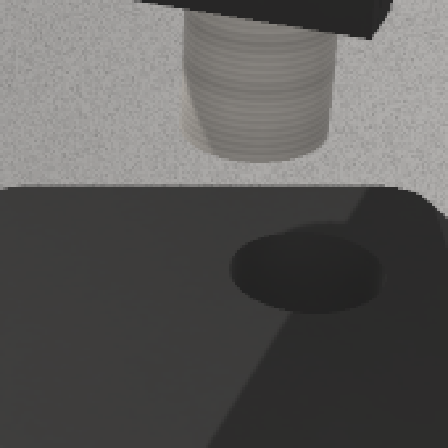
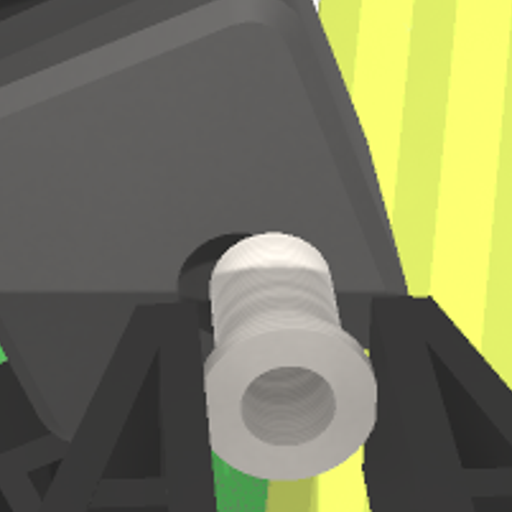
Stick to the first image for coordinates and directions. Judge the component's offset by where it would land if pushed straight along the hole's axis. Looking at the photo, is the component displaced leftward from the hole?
Yes

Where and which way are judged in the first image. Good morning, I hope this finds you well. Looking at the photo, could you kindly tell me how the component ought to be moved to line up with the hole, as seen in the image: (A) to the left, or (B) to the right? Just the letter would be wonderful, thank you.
B

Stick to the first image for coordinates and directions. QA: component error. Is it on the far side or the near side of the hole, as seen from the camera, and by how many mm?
Far side, 3.2 mm

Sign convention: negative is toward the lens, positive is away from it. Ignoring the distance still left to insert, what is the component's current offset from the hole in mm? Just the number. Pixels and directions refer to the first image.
3.2
